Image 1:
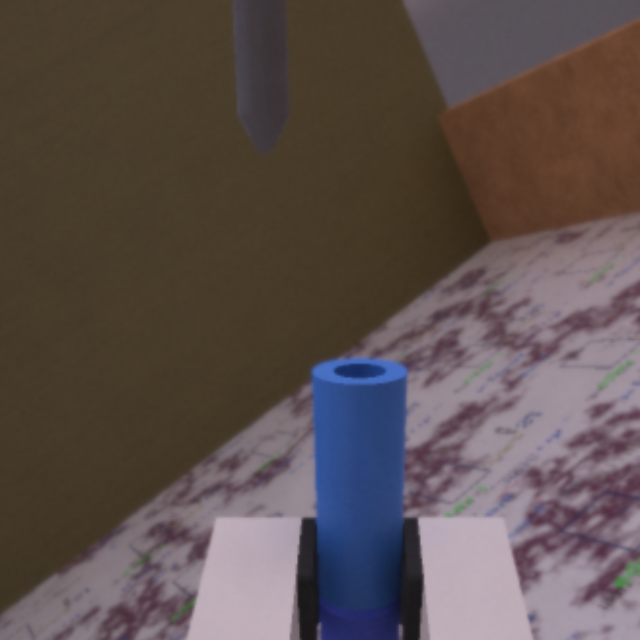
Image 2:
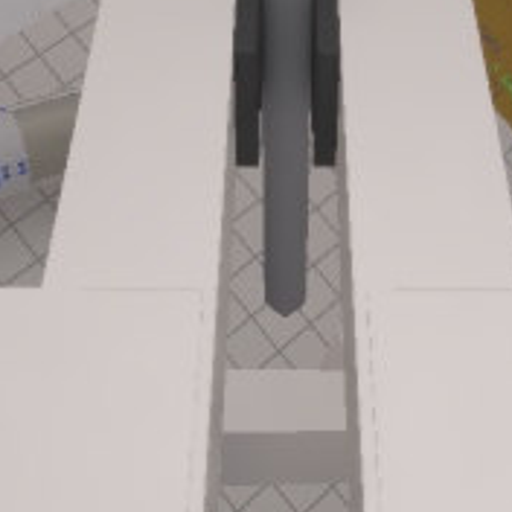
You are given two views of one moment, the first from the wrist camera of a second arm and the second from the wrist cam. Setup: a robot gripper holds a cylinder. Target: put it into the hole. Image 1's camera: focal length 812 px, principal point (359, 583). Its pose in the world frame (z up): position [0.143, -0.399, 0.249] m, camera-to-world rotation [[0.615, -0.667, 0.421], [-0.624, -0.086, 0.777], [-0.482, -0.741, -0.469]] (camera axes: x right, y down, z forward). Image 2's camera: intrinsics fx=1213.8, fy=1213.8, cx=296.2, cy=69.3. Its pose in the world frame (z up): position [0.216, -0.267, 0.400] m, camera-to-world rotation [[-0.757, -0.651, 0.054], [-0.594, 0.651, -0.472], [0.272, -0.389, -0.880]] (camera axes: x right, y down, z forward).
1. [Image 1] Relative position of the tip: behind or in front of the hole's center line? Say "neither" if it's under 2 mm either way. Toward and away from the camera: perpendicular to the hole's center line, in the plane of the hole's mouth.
in front
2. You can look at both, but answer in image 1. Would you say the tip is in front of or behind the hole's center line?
in front
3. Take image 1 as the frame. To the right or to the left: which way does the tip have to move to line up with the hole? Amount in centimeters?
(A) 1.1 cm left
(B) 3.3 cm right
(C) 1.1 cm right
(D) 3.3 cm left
C
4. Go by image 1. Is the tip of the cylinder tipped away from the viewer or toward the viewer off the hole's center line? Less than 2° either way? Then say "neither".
toward
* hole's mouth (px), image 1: (359, 370)
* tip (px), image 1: (265, 151)
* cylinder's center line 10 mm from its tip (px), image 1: (260, 42)
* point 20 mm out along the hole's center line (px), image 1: (359, 212)
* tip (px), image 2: (285, 312)
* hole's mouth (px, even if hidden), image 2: (159, 388)
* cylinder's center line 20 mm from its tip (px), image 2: (285, 205)
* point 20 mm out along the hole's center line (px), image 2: (171, 297)
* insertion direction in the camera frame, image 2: [-0.15, 0.78, 0.60]
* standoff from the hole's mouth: 2.7 cm
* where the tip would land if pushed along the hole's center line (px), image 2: (258, 437)
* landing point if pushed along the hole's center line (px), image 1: (277, 398)
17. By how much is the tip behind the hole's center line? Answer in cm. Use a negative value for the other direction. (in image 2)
-0.6
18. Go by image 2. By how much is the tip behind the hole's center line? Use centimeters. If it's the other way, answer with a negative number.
-0.6
